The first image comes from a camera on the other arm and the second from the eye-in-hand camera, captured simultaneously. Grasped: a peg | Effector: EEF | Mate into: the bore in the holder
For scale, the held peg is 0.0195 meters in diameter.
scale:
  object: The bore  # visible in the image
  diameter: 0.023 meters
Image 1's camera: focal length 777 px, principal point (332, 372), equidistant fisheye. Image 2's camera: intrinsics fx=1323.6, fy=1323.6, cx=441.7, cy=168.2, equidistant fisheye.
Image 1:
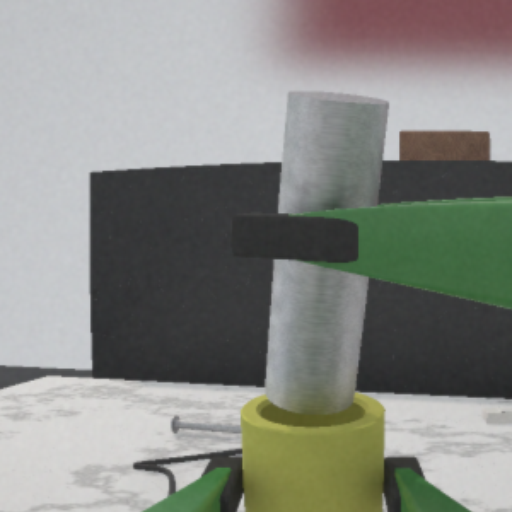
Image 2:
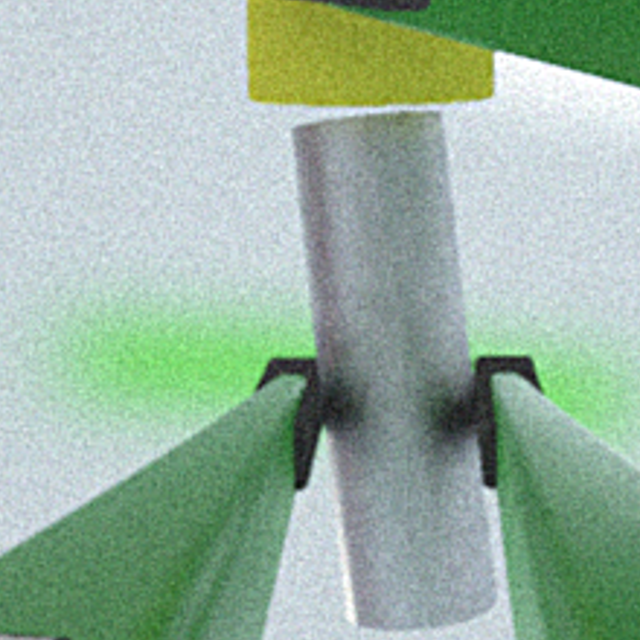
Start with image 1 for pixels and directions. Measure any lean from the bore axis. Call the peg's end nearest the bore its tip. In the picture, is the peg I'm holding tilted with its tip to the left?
Yes
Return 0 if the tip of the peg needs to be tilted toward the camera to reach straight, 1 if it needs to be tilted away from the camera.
0
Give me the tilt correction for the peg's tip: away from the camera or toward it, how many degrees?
Toward the camera, 10°
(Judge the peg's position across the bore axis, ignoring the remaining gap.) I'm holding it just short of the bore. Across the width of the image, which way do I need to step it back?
To the right.
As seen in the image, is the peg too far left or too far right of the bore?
Too far left
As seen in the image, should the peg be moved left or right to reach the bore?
Right
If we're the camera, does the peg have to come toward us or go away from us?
toward us
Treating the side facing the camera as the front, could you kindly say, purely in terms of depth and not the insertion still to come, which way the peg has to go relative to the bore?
Toward the front
